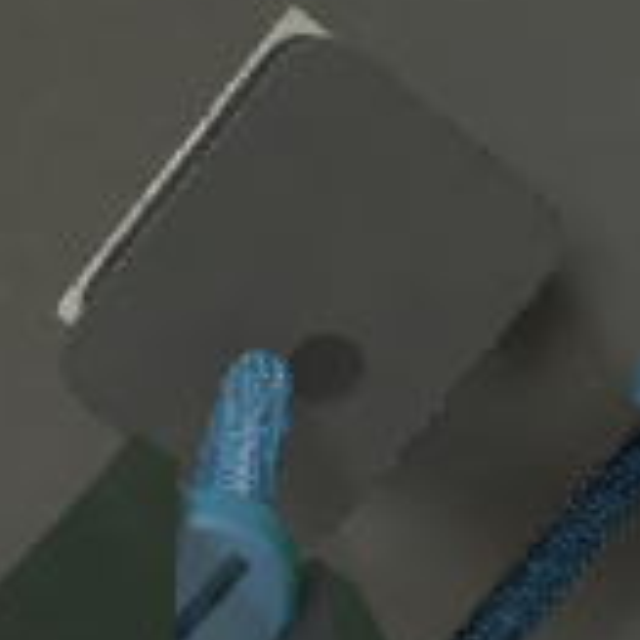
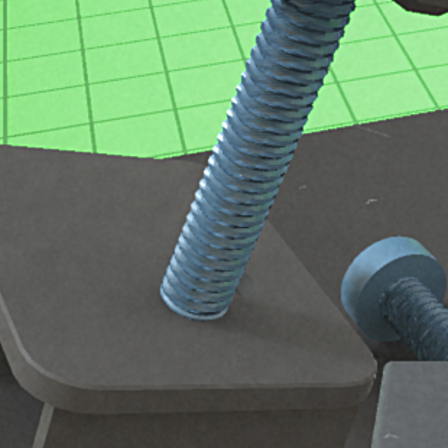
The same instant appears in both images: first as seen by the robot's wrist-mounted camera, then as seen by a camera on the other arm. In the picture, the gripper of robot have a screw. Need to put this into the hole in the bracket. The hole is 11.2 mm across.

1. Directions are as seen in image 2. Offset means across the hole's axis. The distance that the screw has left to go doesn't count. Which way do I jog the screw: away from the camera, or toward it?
away

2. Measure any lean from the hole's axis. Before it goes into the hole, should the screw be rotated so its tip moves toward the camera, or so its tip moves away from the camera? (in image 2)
It should be rotated so its tip moves toward the camera.

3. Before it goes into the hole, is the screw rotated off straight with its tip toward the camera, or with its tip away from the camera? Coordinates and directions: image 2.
It's rotated with its tip away from the camera.

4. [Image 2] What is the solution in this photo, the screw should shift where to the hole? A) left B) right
B

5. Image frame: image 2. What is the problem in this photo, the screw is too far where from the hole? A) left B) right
A

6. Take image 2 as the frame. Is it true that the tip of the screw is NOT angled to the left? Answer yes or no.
no

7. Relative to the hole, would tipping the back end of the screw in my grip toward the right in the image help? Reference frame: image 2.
No
